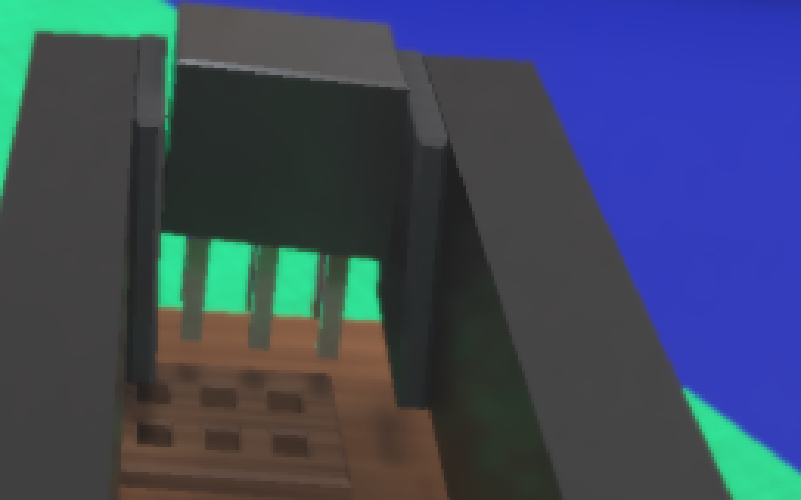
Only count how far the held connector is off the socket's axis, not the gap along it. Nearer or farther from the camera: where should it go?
nearer
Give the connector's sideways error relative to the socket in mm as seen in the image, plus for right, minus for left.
+2.4 mm
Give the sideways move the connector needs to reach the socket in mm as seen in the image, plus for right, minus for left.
-2.4 mm
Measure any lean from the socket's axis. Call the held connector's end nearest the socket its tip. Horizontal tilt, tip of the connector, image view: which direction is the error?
Left
